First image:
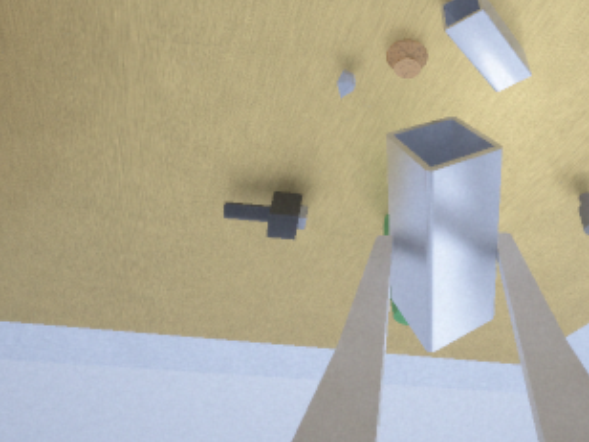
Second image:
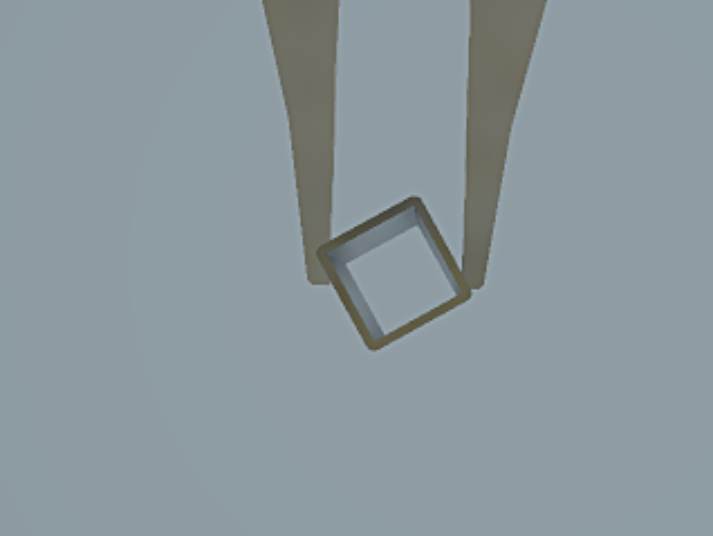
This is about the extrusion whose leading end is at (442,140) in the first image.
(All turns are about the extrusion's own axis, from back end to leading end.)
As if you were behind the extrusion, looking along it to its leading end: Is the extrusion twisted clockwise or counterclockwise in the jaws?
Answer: Clockwise
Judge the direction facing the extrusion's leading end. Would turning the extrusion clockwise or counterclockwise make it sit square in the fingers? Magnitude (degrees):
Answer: Clockwise, 30.4°
